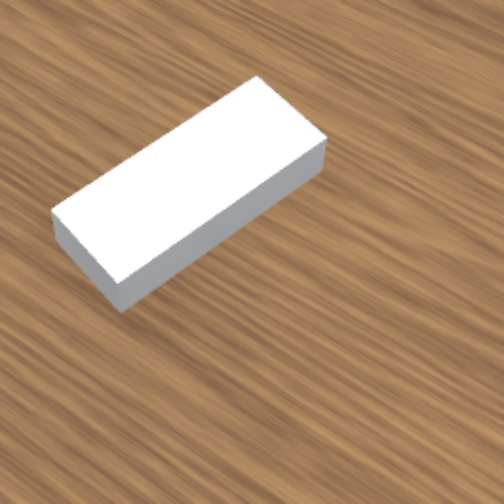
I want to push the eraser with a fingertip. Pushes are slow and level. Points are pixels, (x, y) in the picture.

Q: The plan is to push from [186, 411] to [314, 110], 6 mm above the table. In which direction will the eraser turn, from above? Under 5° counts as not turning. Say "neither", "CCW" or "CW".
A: CCW
